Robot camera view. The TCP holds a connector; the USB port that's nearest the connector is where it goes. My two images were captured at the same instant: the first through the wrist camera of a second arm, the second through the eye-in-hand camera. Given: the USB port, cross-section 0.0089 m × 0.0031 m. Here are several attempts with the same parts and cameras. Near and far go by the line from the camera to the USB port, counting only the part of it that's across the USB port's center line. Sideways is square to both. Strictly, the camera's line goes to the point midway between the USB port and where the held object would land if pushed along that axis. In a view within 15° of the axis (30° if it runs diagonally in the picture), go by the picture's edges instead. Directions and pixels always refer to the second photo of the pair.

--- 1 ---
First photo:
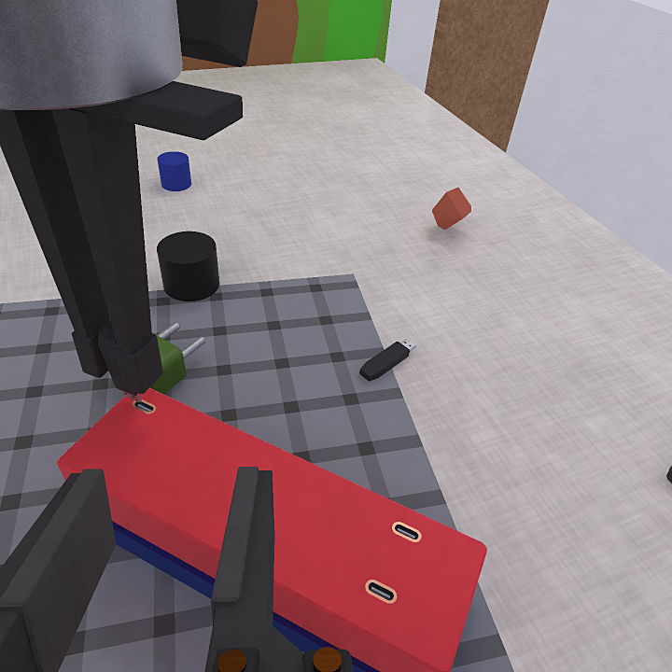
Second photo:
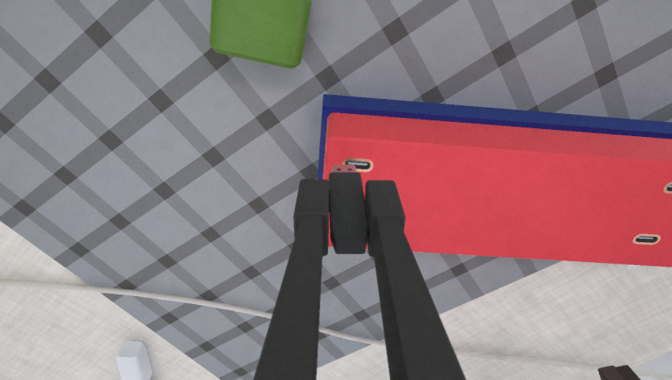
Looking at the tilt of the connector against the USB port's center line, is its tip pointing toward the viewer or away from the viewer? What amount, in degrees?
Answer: toward, 5°

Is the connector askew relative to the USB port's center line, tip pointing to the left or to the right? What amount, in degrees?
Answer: left, 1°

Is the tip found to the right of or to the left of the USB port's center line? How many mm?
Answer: left, 4.9 mm
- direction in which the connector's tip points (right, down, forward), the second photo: [-0.03, -0.58, 0.82]

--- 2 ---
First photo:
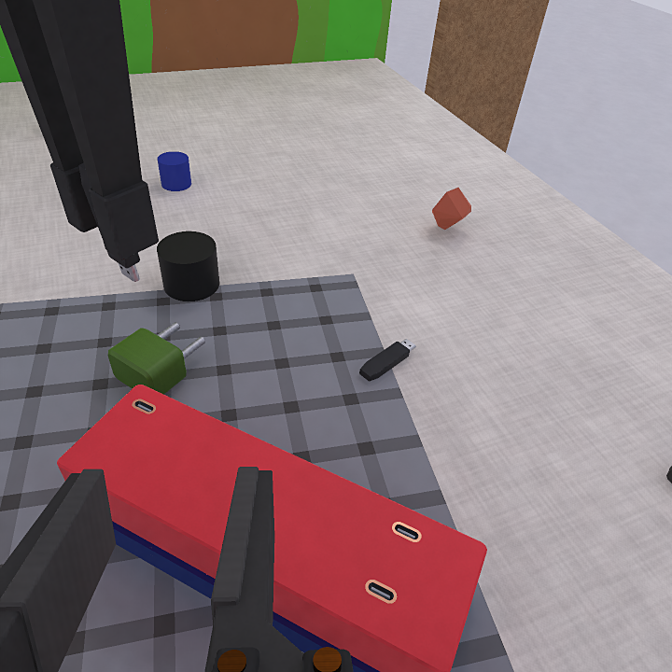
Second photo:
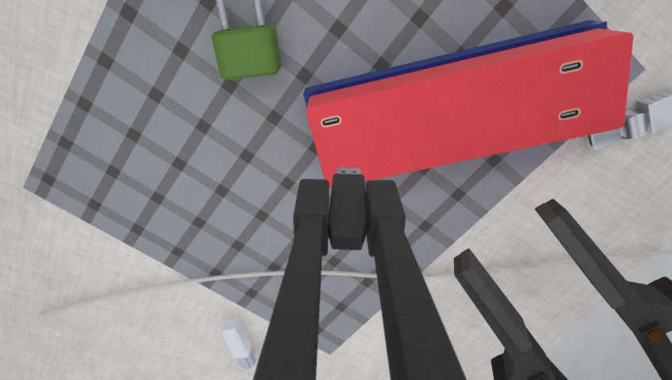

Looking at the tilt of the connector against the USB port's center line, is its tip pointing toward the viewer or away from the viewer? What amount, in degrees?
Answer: toward, 5°

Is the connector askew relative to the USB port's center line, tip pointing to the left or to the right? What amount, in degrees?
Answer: right, 2°

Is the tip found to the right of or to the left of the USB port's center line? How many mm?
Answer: right, 7.4 mm
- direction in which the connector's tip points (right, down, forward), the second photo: [0.04, -0.52, 0.85]

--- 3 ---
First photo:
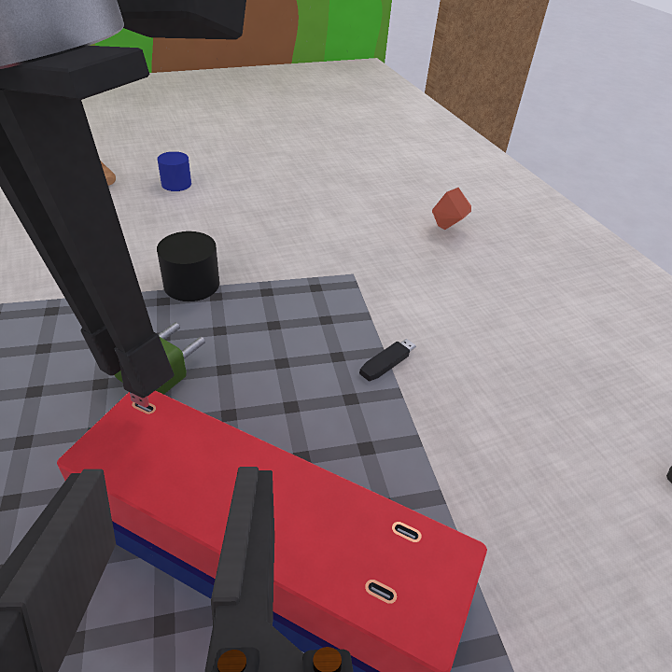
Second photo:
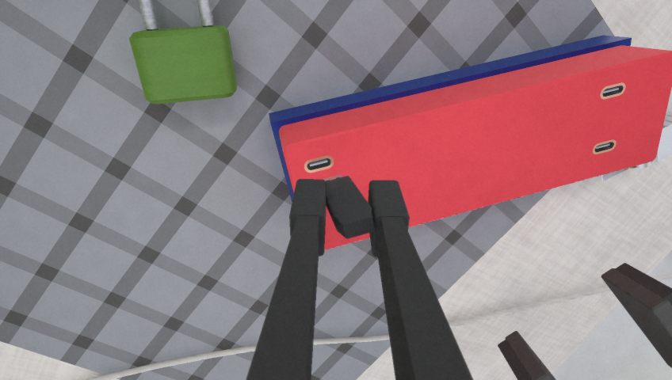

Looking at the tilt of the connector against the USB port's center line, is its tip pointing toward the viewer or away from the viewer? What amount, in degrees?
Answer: away, 5°

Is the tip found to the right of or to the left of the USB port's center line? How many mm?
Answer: right, 1.9 mm
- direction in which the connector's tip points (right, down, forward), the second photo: [-0.18, -0.34, 0.92]

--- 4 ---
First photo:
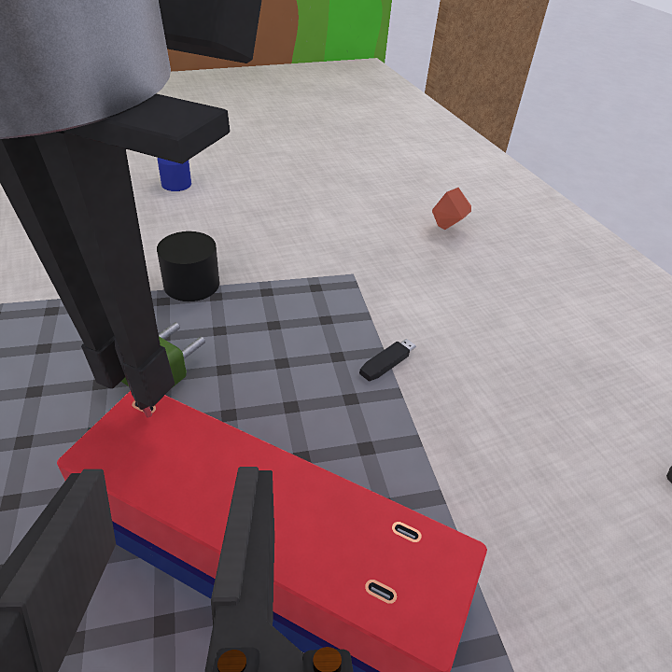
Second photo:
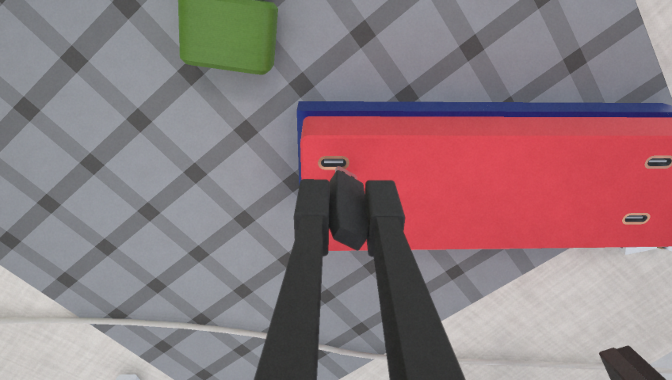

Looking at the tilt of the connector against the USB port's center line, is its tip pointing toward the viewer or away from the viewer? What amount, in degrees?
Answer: toward, 1°

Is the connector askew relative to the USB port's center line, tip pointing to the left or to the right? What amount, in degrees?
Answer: right, 3°

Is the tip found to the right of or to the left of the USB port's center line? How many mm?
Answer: right, 3.8 mm
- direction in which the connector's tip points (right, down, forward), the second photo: [0.00, -0.47, 0.88]

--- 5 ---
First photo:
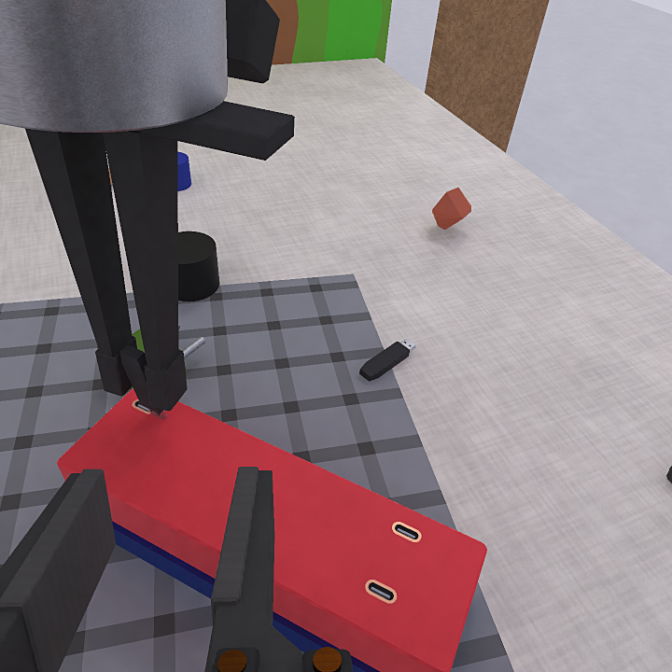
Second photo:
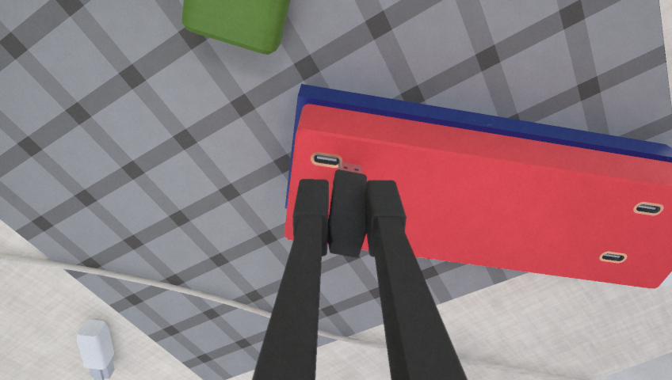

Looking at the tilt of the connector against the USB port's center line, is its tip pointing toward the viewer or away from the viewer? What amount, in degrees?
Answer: toward, 5°

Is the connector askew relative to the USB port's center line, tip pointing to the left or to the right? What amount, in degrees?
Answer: right, 3°

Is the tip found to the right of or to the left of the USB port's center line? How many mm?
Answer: right, 8.2 mm
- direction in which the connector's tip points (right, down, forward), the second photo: [0.06, -0.60, 0.79]

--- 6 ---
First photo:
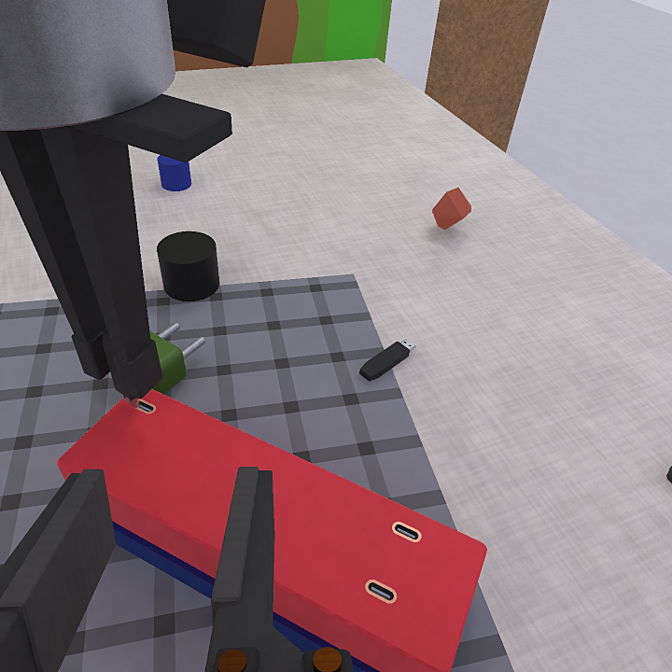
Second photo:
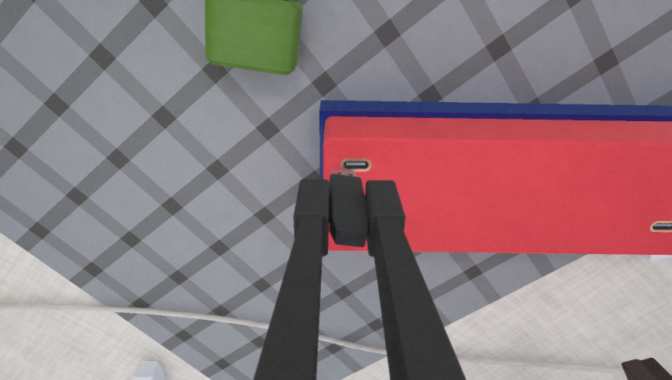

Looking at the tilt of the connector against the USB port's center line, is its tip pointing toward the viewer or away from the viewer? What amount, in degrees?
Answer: 0°

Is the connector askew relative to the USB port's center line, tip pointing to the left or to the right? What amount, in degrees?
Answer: left, 2°

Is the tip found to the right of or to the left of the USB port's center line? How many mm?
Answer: left, 4.4 mm
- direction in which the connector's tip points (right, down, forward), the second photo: [-0.03, -0.47, 0.88]
